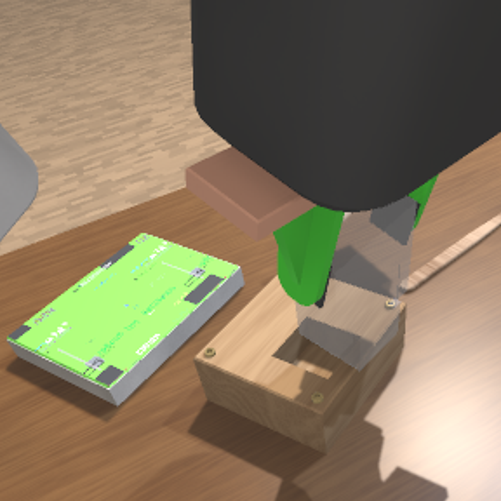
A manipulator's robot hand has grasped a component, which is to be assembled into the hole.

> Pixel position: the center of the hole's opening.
[317, 346]

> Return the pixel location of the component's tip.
[354, 338]

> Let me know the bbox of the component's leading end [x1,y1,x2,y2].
[313, 307, 395, 371]

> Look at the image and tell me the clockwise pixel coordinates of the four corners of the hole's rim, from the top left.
[306, 316], [361, 336], [328, 379], [271, 356]

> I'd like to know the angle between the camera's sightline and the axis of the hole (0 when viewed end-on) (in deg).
46°

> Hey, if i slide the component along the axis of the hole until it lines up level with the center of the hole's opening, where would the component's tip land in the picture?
[354, 348]

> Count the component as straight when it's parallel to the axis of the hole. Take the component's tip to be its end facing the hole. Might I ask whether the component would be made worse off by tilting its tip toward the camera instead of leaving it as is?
No

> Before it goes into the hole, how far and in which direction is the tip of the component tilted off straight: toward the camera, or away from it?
7° away from the camera

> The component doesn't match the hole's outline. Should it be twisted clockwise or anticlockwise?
anticlockwise

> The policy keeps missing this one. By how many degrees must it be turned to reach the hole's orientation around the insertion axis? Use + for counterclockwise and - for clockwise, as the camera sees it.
9°

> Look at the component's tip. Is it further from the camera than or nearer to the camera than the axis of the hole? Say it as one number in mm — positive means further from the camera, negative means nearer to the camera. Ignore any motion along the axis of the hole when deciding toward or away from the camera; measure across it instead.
-2.8

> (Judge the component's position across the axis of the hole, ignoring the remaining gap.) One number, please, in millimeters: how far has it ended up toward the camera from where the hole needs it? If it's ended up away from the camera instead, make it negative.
+2.8 mm

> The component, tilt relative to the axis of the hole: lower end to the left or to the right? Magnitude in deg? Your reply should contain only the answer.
left, 1°

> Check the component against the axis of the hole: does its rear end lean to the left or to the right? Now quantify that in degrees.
right, 1°

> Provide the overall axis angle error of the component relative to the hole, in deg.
7°
